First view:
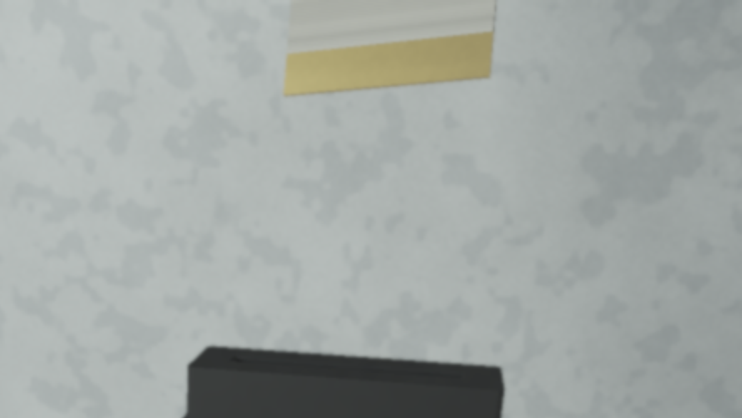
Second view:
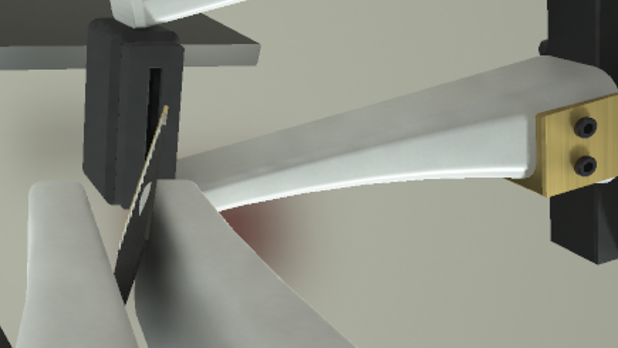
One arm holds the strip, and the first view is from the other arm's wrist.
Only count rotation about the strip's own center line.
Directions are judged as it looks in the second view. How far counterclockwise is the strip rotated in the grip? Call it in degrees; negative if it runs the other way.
-14.2

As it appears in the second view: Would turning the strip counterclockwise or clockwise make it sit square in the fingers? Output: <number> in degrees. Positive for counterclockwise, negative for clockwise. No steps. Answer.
14.2
